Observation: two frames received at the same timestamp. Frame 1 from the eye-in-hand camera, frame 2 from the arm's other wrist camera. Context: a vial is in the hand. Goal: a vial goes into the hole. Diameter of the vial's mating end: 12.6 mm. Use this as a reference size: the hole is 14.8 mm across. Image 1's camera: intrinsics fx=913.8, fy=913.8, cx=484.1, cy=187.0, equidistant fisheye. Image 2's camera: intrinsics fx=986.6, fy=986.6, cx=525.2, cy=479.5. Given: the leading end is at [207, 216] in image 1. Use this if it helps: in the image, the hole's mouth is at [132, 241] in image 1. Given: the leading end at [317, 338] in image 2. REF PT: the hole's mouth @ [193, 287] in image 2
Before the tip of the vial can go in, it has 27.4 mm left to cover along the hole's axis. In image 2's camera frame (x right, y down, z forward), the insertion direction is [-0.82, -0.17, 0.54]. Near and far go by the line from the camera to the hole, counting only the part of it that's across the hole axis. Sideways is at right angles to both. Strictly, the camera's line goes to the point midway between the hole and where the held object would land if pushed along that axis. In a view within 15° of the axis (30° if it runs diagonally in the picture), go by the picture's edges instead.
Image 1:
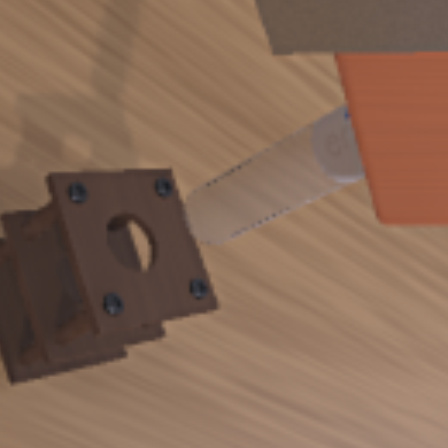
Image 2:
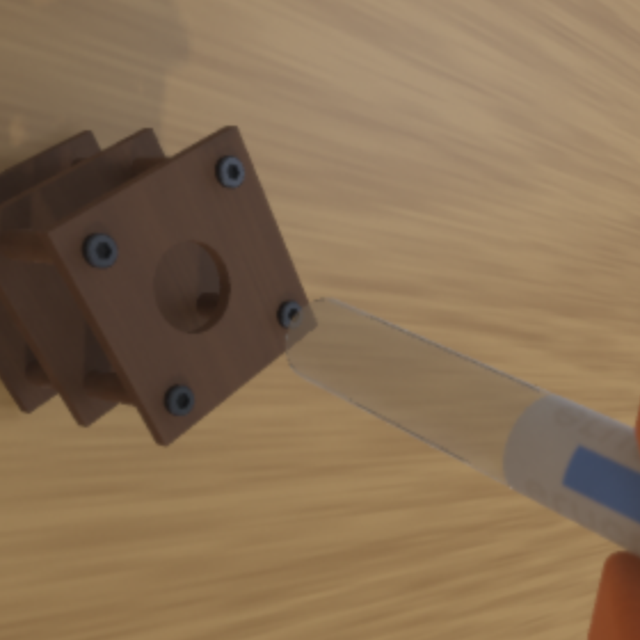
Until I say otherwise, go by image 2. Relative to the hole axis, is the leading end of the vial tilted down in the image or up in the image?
Up
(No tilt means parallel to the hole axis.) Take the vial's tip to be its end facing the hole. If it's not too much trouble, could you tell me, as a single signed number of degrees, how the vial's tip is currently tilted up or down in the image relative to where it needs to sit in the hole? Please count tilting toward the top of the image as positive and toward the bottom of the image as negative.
+11.9°
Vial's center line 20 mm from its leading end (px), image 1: [260, 189]
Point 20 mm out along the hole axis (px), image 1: [184, 207]
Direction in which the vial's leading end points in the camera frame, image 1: [-0.73, 0.29, 0.61]
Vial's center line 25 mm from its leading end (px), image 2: [431, 392]
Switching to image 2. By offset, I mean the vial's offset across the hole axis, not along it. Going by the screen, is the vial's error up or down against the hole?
The error is down on the screen.
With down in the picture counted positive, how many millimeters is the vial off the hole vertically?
5.5 mm
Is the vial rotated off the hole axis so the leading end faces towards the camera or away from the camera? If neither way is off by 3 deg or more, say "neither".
Away
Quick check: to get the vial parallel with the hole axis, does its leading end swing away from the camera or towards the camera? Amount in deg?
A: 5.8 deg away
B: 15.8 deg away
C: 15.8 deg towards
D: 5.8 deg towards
D
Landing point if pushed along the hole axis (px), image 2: [198, 322]
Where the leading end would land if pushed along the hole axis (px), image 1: [132, 264]
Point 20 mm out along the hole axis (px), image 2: [279, 296]
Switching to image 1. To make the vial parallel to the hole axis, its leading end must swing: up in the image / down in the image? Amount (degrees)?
2.3 deg down
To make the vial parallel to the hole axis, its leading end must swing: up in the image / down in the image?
Down
